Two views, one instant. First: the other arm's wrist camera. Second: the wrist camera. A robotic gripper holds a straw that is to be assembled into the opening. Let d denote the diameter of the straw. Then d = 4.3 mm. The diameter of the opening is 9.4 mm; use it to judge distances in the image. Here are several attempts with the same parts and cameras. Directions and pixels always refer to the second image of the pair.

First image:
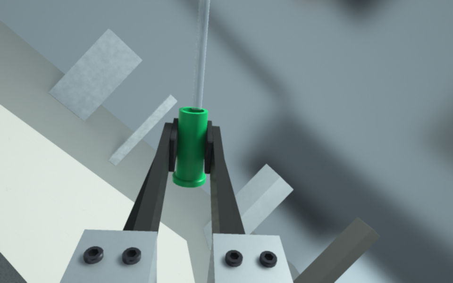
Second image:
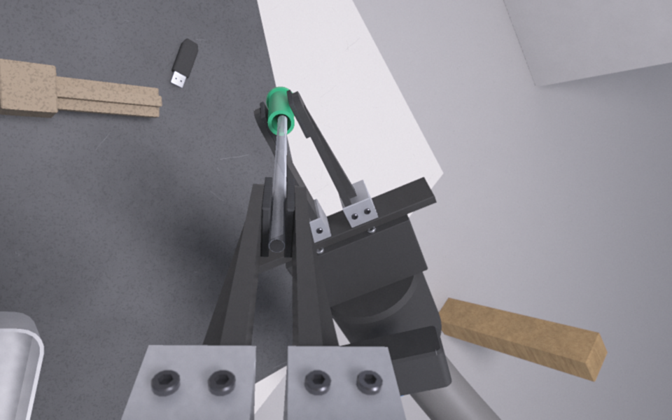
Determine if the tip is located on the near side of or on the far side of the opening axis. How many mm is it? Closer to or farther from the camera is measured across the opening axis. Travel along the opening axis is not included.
Near side, 1.7 mm

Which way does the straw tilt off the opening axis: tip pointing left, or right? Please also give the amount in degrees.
Right, 1.2°

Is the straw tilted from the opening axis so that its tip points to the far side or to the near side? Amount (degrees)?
Far side, 3.3°
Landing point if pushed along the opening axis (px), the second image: (282, 119)
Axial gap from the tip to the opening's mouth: 0.3 mm

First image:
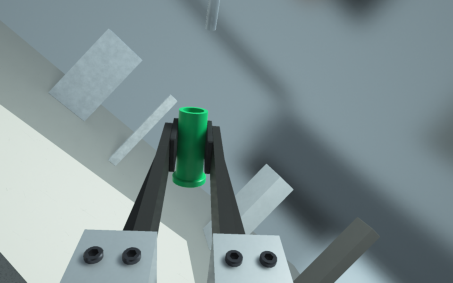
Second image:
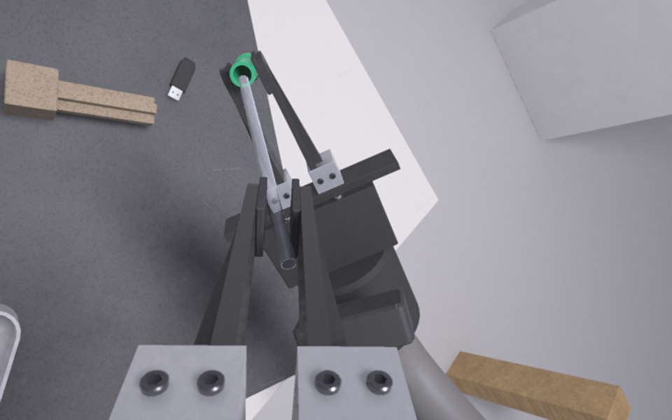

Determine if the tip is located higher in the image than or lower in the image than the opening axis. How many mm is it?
Higher, 1.7 mm

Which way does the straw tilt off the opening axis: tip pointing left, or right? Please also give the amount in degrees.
Left, 10.5°

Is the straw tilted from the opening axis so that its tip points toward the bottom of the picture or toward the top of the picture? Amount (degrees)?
Up, 18.3°
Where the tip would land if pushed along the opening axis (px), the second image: (250, 71)
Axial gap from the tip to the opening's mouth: 34.1 mm

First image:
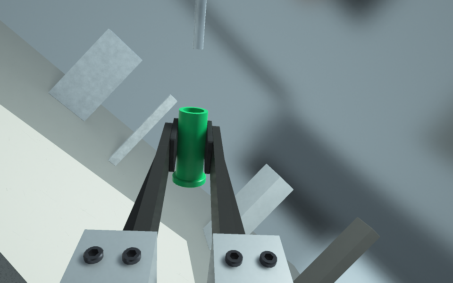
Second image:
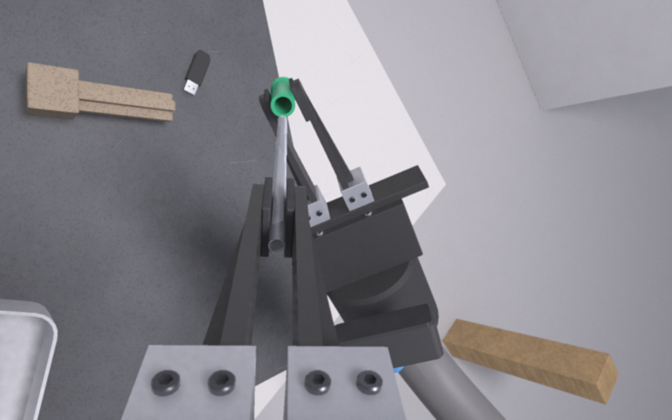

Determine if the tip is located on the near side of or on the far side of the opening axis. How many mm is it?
0.0 mm

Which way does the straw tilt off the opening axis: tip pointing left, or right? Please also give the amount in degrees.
0.0°

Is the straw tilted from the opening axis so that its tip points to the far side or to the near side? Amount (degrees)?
0.0°
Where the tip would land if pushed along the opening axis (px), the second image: (283, 105)
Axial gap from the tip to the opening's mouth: 25.8 mm

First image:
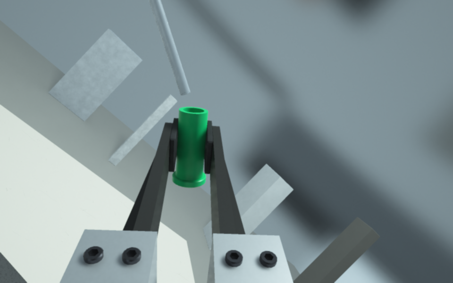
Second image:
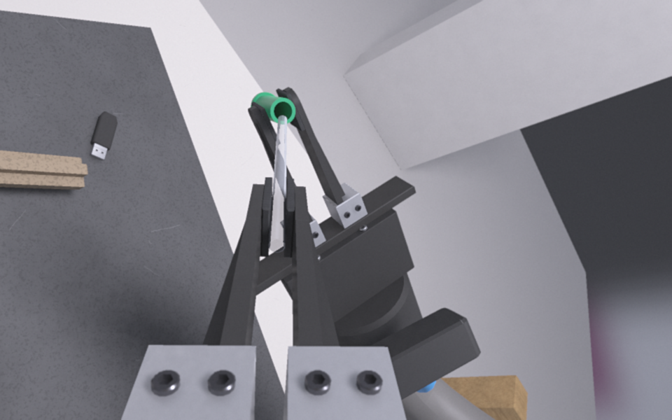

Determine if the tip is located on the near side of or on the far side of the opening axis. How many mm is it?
Near side, 1.6 mm

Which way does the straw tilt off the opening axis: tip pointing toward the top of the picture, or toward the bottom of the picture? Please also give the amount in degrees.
Up, 16.0°

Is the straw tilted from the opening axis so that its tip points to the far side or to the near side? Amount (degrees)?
Far side, 14.5°
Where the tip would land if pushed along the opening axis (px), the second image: (277, 118)
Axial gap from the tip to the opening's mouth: 7.3 mm
